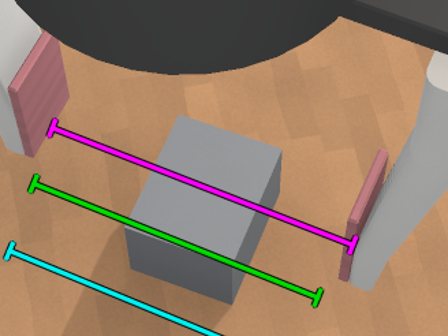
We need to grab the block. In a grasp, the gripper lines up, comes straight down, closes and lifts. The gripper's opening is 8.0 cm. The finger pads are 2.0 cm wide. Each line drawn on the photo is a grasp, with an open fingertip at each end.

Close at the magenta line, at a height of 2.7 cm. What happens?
The fingers miss it, and close on air.
